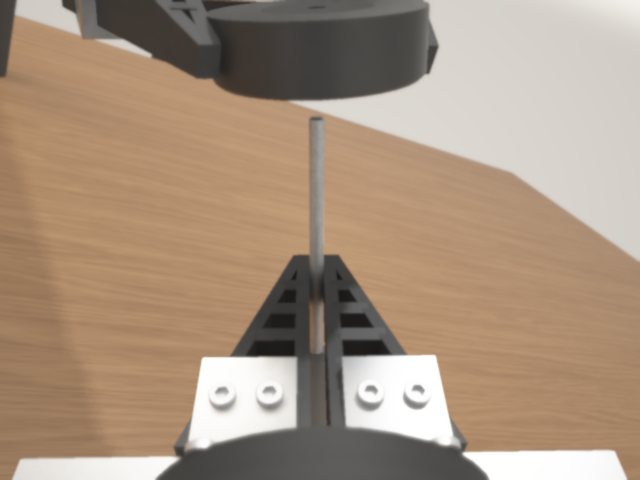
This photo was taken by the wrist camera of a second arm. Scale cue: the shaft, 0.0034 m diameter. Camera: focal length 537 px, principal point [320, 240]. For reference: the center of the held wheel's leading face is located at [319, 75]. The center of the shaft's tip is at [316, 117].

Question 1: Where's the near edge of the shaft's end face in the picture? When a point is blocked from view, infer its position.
[316, 118]
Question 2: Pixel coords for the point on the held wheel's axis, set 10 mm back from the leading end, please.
[317, 22]
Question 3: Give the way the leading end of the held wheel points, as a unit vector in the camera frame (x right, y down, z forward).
[0.04, 0.88, 0.48]
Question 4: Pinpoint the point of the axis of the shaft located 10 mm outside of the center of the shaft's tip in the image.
[317, 67]
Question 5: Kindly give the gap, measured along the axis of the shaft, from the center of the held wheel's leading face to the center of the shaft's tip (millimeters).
9
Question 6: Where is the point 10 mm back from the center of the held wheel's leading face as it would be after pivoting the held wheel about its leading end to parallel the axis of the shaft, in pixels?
[319, 22]
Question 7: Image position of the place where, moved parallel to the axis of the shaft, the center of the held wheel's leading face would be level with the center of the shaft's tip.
[319, 118]
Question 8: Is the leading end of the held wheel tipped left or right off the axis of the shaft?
Right
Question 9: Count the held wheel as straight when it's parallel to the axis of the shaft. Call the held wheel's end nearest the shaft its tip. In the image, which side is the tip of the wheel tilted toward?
Right
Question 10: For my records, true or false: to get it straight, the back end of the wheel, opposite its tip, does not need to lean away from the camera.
False
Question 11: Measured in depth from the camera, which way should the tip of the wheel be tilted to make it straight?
Toward the camera
